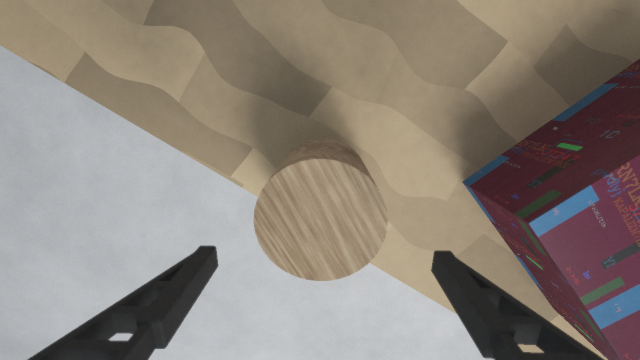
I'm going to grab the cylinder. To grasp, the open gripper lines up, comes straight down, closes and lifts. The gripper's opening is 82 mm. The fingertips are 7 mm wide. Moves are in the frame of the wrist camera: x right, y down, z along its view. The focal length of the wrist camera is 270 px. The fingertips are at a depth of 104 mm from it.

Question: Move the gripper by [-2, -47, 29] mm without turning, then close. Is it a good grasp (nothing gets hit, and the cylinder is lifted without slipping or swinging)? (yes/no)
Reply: no
